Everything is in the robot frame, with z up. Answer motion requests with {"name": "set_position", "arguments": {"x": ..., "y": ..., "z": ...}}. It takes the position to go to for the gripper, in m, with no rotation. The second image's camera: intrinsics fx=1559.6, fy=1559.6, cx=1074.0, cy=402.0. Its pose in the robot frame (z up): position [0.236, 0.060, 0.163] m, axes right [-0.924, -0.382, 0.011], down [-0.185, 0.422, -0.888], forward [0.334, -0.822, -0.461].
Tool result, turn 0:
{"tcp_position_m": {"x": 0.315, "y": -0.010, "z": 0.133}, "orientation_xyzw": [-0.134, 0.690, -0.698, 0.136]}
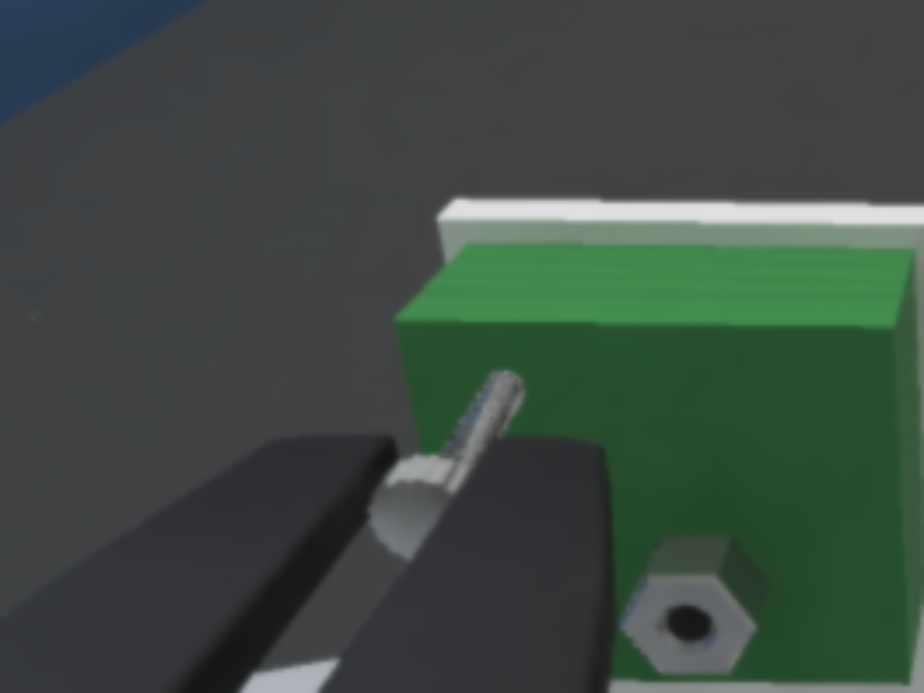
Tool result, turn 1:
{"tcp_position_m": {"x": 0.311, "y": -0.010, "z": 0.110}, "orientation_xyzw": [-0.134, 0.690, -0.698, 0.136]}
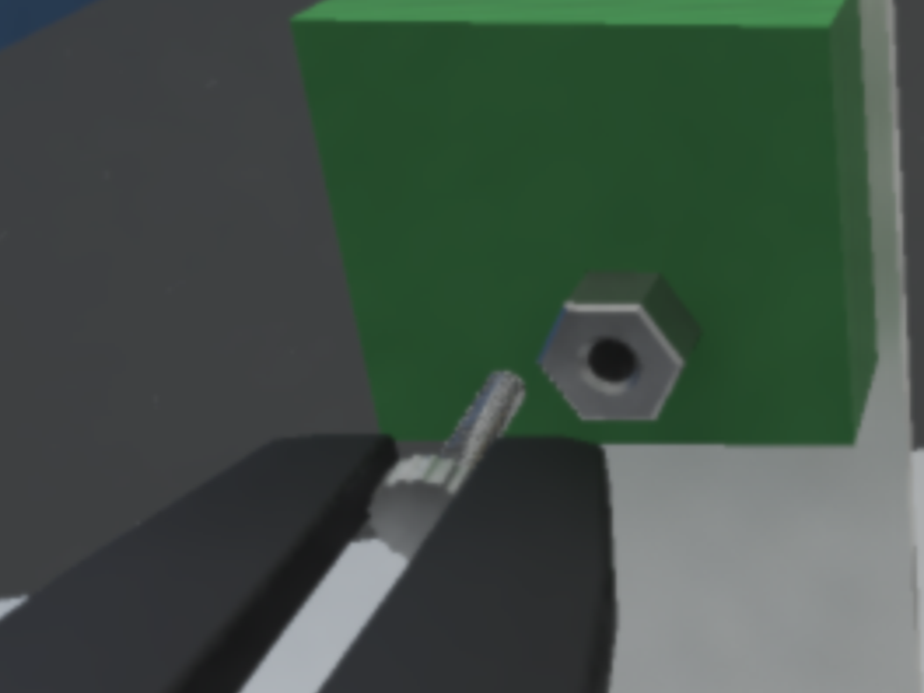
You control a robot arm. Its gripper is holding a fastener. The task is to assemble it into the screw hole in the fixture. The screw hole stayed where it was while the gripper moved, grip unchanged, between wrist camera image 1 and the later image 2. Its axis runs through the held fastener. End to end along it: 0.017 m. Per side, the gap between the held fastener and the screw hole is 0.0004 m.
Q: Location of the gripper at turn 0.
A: {"x": 0.315, "y": -0.010, "z": 0.133}
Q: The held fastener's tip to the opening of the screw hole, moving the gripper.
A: {"name": "set_position", "arguments": {"x": 0.306, "y": -0.016, "z": 0.110}}
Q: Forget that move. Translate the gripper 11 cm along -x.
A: {"name": "set_position", "arguments": {"x": 0.201, "y": -0.010, "z": 0.110}}
